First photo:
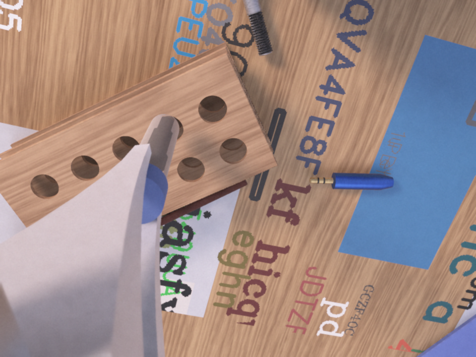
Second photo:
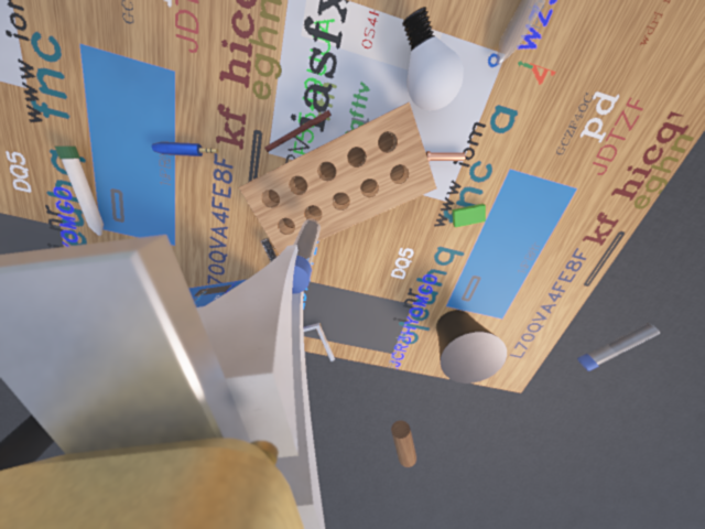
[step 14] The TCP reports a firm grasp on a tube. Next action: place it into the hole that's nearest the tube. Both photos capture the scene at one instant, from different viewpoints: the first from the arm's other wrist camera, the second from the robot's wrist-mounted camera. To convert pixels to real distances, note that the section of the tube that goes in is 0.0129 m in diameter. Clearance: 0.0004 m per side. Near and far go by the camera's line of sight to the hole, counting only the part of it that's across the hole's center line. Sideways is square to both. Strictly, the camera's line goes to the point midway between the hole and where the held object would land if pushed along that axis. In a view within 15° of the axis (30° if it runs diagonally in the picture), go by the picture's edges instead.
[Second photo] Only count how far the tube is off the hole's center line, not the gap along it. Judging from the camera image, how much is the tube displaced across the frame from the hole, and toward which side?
2.7 mm toward the right

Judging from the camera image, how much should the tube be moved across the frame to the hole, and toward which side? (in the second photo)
2.7 mm toward the left

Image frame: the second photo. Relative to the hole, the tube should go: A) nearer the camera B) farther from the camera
A

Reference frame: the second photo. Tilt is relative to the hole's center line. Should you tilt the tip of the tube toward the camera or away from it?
away

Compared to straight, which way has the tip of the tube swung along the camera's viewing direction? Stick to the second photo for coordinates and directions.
Toward the camera

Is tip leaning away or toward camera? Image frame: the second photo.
toward
